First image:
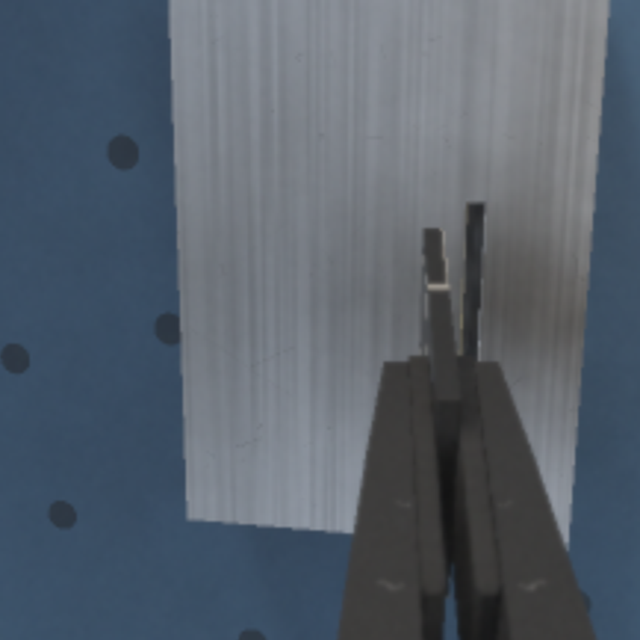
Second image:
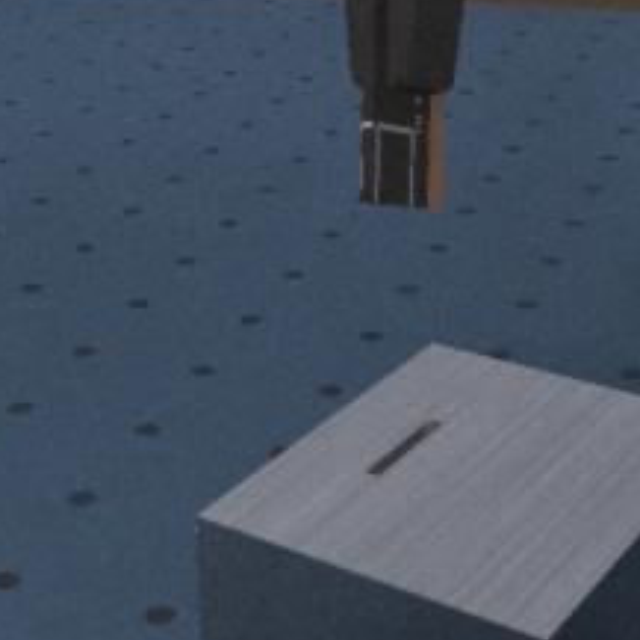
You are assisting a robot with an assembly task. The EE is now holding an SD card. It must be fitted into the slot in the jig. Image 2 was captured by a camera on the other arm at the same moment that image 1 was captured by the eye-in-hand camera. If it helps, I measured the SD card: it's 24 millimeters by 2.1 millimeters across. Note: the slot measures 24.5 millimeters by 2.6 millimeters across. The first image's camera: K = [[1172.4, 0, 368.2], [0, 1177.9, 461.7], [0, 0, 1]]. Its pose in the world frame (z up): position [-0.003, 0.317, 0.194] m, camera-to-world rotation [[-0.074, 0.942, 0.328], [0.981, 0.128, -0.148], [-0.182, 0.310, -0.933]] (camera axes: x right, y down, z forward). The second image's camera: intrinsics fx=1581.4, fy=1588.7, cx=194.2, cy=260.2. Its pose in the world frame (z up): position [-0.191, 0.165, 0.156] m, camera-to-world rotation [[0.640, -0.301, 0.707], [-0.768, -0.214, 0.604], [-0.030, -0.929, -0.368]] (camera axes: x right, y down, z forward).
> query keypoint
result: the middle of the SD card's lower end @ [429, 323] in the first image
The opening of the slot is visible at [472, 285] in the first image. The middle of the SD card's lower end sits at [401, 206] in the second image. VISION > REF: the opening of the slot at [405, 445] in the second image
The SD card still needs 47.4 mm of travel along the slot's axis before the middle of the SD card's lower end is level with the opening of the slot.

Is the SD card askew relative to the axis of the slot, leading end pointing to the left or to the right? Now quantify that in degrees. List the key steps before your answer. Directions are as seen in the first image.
Leading end at [429, 323]
30 mm back along its center line: [442, 492]
If it were straight, that would be at [384, 390]
The difference has a component of 55.7 px to the right
At about 10.84 px/mm, that's 55.7 / 10.84 = 5.1 mm
Its back end leans asin(5.1 / 30) = 10° that way, so its leading end points to the left
So: left, 10°
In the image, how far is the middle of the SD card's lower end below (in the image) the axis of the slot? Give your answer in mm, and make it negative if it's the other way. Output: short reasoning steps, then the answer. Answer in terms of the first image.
Leading end at [429, 323], slot at [472, 285]
Gap along the axis ≈ 47.4 mm
Pushed straight in, it lands at [471, 260]
Its miss has a component of 25.0 px toward the top of the picture
Scale that way ≈ 6.62 px/mm
Offset = 25.0 / 6.62 = 3.8 mm
So: -3.8
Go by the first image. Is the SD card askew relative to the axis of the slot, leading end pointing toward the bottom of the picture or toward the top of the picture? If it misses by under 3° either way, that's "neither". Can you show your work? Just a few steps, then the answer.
Leading end at [429, 323]
30 mm back along its center line: [442, 492]
If it were straight, that would be at [384, 390]
The difference has a component of 105.5 px toward the bottom of the picture
At about 10.48 px/mm, that's 105.5 / 10.48 = 10.1 mm
Its back end leans asin(10.1 / 30) = 20° that way, so its leading end points toward the top of the picture
So: up
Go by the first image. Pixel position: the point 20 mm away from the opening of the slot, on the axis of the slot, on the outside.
[457, 310]
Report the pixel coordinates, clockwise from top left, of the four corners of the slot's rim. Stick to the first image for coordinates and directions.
[467, 202], [484, 203], [477, 364], [460, 363]
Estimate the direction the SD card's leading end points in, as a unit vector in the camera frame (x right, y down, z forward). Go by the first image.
[0.00, -0.62, 0.79]
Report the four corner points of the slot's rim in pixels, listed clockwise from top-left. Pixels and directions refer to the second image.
[365, 471], [431, 417], [443, 421], [377, 475]
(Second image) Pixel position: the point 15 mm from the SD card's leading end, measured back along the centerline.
[403, 117]
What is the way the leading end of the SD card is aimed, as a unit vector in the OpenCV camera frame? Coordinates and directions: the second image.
[-0.03, 1.00, 0.00]
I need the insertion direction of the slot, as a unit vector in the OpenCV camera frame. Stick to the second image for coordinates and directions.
[0.03, 0.93, 0.37]
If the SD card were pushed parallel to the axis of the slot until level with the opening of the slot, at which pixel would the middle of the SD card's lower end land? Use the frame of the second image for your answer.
[396, 454]
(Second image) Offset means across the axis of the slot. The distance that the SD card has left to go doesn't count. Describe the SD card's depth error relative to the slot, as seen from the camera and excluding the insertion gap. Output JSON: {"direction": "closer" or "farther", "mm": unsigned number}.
{"direction": "closer", "mm": 3.5}
